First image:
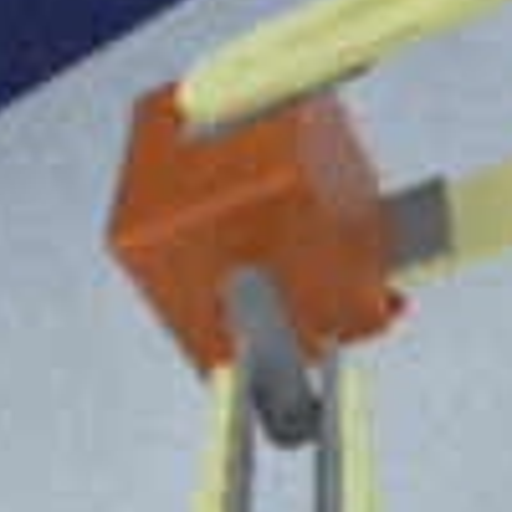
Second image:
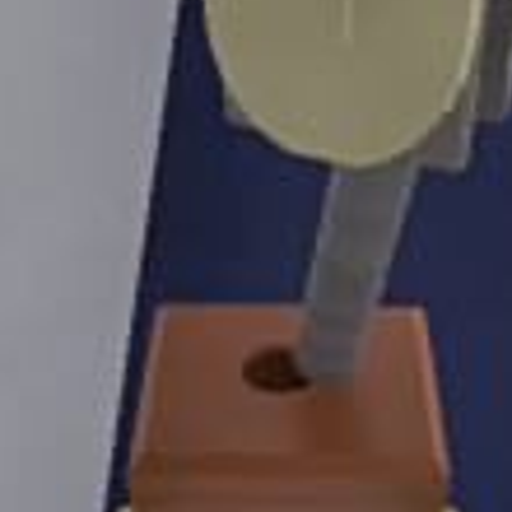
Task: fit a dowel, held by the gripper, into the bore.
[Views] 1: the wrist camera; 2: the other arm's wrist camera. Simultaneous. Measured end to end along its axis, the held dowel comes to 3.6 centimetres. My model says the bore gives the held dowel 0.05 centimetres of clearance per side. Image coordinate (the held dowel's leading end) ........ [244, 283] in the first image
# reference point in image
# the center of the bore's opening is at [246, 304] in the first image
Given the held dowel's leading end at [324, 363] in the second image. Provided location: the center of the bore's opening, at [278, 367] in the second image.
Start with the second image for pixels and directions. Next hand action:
Tilt the dowel's tail end 7.7° to the left and 15.7° further from the camera, pivoting on its tip. Move the dowel 4.6 mm to the left and 2.0 mm further from the camera. Then guide it straight in.
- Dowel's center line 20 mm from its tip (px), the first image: [268, 353]
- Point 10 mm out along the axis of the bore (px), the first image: [243, 353]
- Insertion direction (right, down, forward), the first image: [0.04, -0.69, 0.72]
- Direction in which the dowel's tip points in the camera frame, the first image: [-0.15, -0.50, 0.86]
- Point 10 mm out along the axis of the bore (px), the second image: [278, 279]
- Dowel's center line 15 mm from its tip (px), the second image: [353, 252]
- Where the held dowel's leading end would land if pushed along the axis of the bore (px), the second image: [324, 379]
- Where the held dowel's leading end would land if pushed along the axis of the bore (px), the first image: [245, 274]
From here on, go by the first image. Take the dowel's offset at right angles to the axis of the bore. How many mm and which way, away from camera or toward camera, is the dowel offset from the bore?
5.0 mm toward the camera.
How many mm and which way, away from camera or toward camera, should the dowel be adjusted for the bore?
5.0 mm away from the camera.
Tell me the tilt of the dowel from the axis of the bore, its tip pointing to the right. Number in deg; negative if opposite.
-9.7
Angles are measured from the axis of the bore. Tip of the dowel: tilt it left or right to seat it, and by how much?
Right by 9.7°
